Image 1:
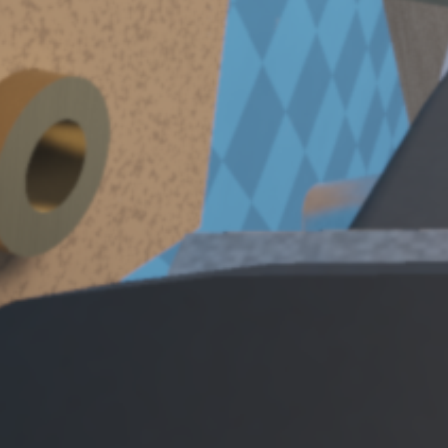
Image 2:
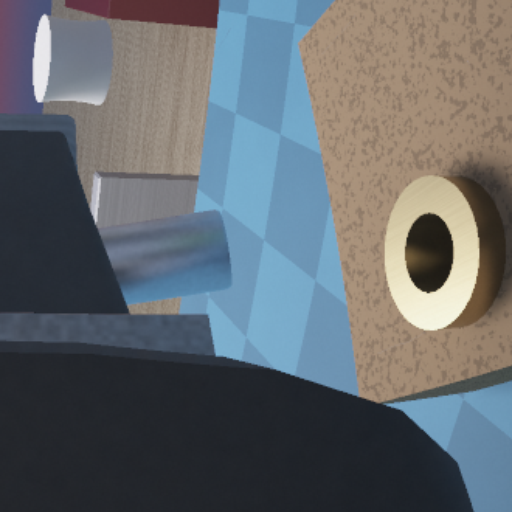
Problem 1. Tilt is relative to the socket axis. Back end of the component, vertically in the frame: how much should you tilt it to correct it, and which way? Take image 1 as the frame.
18°, down
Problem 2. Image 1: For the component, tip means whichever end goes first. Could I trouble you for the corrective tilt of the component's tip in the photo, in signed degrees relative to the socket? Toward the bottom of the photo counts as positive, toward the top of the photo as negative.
-18°
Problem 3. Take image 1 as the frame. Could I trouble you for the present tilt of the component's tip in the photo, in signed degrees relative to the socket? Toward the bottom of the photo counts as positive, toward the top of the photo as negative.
+18°
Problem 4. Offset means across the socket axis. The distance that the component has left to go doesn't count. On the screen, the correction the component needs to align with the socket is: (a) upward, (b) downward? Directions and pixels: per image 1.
(a) upward
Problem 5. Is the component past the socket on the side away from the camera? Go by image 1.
Yes
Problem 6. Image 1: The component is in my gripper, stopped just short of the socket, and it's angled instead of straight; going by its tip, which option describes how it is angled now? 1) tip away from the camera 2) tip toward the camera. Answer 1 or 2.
1
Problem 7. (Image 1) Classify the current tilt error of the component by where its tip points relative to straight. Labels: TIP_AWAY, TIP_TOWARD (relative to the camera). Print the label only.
TIP_AWAY
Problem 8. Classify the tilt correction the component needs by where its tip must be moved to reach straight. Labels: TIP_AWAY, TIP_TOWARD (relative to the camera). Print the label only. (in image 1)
TIP_TOWARD
